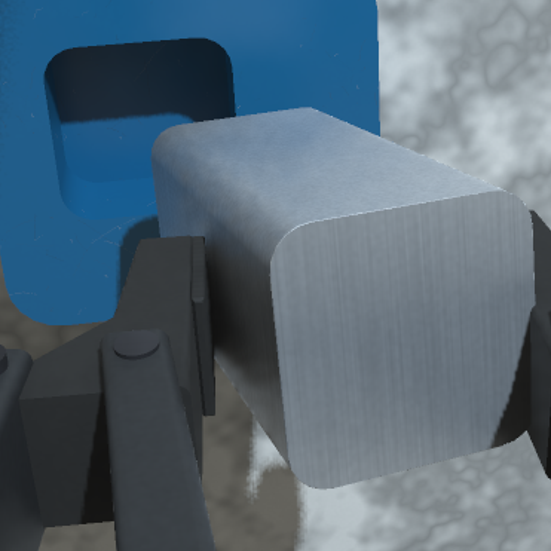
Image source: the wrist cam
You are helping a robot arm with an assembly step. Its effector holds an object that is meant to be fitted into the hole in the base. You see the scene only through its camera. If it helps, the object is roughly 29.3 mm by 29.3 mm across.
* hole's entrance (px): (145, 131)
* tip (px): (250, 207)
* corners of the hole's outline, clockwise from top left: (39, 50), (229, 34), (242, 204), (64, 223)
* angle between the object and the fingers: 19°
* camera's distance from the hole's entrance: 19.2 cm
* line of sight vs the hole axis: 20°
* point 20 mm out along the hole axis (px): (147, 175)
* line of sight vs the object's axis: 20°
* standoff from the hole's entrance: 22.0 mm
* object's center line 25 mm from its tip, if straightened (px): (268, 281)
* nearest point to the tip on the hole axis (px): (147, 180)
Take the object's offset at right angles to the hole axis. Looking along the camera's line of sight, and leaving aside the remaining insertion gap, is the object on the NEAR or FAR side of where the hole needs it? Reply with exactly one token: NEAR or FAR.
FAR
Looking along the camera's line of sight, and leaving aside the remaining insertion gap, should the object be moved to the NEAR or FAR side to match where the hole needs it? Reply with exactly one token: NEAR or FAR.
NEAR
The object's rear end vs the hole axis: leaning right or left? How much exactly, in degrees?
11° right
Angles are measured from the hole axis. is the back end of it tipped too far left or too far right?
right
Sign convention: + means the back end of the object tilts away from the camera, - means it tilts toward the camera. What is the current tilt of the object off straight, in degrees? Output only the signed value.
-9
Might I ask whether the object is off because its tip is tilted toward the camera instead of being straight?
No
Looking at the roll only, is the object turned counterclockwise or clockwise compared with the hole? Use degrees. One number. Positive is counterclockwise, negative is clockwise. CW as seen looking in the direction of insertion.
0
